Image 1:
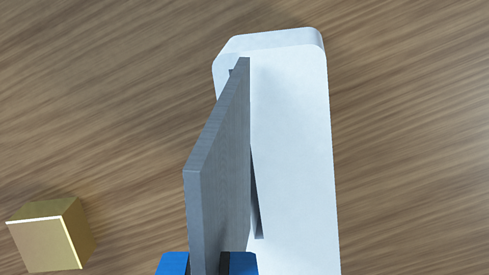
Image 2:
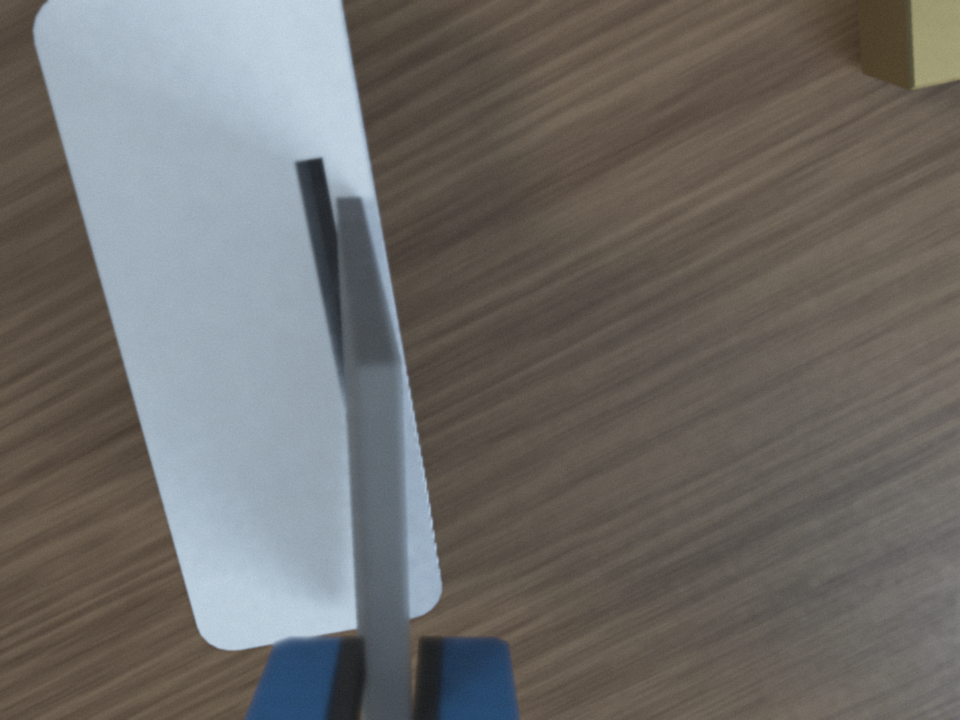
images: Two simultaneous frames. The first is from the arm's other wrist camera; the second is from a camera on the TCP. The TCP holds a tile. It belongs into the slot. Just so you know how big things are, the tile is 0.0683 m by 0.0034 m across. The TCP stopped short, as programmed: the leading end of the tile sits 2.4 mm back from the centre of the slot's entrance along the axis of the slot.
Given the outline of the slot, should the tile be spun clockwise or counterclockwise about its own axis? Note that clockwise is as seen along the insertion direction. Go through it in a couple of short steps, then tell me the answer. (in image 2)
Across its leading end, its midline runs from (347, 432) to (371, 431)
Matched to the slot, that would run from (347, 434) to (371, 429)
So it's rolled about 8° clockwise
So: Counterclockwise

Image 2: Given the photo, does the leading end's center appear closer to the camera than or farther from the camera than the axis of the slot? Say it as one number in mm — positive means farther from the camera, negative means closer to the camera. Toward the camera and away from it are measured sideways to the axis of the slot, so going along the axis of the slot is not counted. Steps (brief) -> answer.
Image 2: leading end at (359, 432), slot at (354, 392)
Image 1: leading end at (245, 150), slot at (247, 160)
Let g be the gap along the axis, d the offset away from image 2's camera, and s the offset to the right in image 2
s ≈ 0.5 mm
In image 2 it looks 5.7 mm out along the axis: 0.4 g + 0.92 d = 5.7
In image 1 it looks -3.4 mm out along the axis: 0.45 g - 0.87 d + 0.19 s = -3.4
Solving: g = 2.3 mm, d = 5.2 mm
So: 5.2

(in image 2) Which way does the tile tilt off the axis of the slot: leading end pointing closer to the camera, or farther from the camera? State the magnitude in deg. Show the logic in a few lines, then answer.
Leading end at (359, 432)
50 mm back along its center line: (378, 611)
If it were straight, that would be at (368, 638)
The difference has a component of 26.2 px closer to the camera
At about 8.12 px/mm, that's 26.2 / 8.12 = 3.2 mm
Its back end leans asin(3.2 / 50) = 4° that way, so its leading end points farther from the camera
So: 4° farther

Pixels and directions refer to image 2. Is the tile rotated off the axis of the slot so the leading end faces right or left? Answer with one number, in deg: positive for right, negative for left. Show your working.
Leading end at (359, 432)
50 mm back along its center line: (378, 611)
If it were straight, that would be at (368, 638)
The difference has a component of 11.8 px right
At about 9.7 px/mm, that's 11.8 / 9.7 = 1.2 mm
Its back end leans asin(1.2 / 50) = 1° that way, so its leading end points left
So: -1
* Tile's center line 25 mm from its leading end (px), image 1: (234, 188)
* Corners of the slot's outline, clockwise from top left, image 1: (228, 69), (239, 68), (264, 239), (254, 239)
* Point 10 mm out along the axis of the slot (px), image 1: (244, 173)
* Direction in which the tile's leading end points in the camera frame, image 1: [0.14, -0.46, 0.88]
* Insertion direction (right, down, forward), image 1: [0.11, -0.40, 0.91]
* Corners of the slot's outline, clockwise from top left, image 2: (294, 161), (322, 156), (405, 589), (381, 593)
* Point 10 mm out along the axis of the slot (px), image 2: (355, 421)
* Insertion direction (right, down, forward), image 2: [-0.11, -0.37, 0.92]
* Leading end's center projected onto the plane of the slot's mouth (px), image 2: (358, 425)
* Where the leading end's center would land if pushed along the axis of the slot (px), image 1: (246, 147)

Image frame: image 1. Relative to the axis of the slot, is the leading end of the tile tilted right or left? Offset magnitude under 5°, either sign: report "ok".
ok
